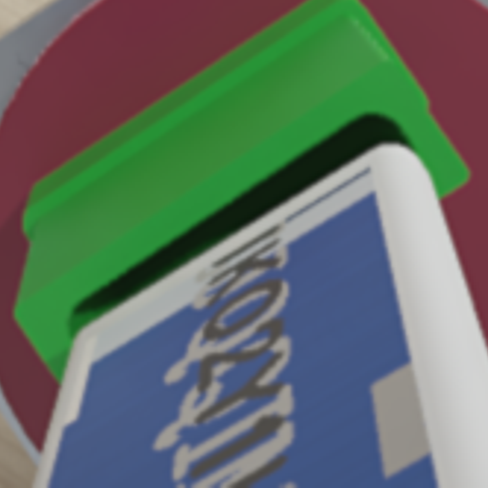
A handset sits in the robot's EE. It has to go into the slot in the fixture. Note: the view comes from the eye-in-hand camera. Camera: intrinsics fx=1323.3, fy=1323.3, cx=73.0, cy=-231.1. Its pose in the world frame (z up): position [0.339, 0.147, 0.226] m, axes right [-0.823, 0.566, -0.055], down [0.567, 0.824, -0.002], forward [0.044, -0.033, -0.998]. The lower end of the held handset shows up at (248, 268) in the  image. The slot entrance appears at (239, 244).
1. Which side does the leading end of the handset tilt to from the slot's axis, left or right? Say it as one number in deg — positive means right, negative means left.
6
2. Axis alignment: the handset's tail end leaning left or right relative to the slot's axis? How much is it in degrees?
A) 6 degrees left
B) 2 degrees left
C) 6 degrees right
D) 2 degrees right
A
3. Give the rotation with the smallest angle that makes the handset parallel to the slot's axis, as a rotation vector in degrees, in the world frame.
[0, -6, 0]
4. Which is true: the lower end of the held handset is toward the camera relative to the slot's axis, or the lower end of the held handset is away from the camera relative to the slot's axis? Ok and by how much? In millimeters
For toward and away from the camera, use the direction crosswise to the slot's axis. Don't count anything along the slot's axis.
Away, 0.2 mm
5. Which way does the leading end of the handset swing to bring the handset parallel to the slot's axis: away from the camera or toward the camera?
Away
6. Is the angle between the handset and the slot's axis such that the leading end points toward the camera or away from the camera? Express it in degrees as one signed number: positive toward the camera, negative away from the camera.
3
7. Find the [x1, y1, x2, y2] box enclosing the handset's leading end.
[83, 151, 421, 381]
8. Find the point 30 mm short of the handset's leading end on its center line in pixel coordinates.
(244, 404)
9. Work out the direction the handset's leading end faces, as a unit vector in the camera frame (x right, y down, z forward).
[0.14, -0.07, 0.99]
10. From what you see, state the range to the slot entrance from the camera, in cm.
17.8 cm
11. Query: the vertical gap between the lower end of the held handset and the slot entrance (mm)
8.0 mm
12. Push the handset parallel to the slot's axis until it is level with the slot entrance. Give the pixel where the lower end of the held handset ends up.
(243, 245)
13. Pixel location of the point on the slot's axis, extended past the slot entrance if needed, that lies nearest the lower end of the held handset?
(244, 267)
